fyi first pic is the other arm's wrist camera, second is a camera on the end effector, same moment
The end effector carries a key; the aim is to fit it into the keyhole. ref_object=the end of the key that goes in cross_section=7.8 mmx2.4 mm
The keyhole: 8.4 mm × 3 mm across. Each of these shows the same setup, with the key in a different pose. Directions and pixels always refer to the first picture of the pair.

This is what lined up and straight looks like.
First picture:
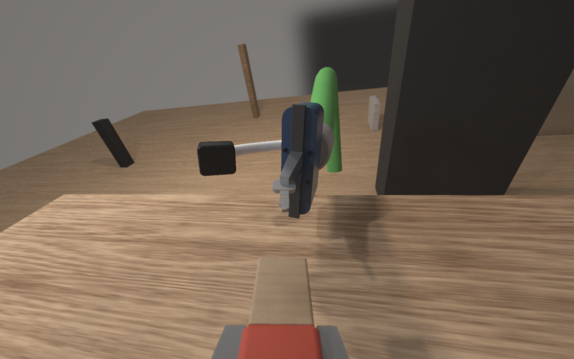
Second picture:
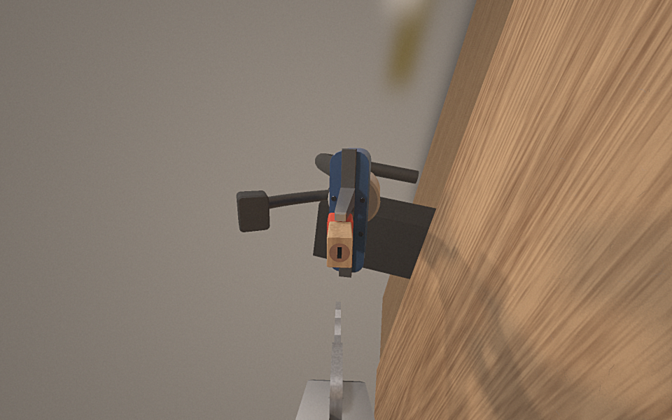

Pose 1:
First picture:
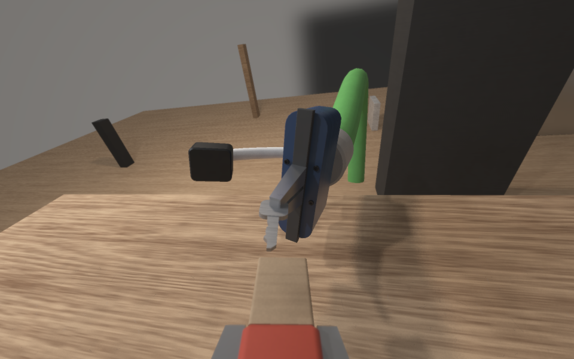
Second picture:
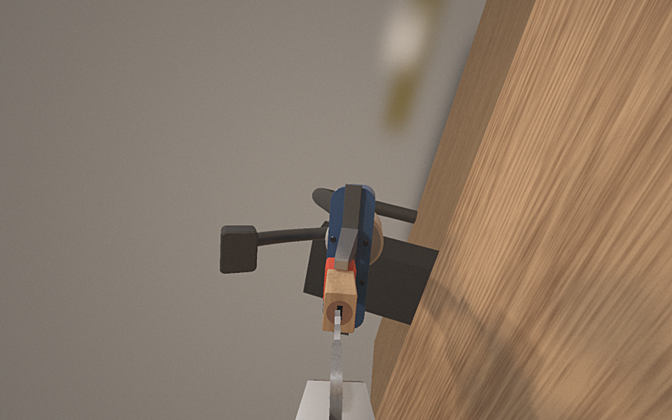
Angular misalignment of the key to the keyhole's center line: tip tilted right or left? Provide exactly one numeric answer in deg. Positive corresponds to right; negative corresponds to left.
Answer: -1.3

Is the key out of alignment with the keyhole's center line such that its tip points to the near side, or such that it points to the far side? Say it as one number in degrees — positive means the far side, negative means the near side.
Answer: +0.1

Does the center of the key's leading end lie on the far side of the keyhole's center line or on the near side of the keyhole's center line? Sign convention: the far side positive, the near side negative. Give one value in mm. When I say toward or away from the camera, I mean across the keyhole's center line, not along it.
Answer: -1.1

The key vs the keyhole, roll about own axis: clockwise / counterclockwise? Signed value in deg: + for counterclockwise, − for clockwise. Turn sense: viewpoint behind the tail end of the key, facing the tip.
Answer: +3.1

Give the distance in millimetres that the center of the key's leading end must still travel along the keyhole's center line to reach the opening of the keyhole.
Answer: 11.9 mm

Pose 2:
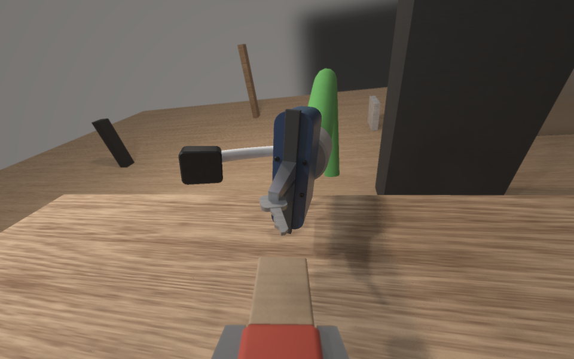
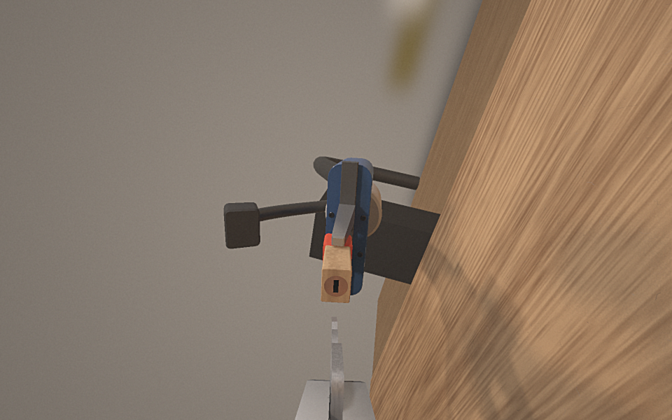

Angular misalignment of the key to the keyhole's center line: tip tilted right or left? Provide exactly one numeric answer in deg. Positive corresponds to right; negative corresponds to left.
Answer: +11.9

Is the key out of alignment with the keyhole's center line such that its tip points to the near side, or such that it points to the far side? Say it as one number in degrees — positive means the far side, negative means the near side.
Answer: -2.2

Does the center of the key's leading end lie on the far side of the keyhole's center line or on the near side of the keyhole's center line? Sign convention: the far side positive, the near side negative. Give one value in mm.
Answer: -0.2

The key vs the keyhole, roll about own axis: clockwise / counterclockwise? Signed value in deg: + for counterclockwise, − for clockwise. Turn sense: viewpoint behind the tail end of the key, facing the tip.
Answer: +0.4

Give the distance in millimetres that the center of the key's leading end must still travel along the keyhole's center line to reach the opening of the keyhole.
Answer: 26.4 mm
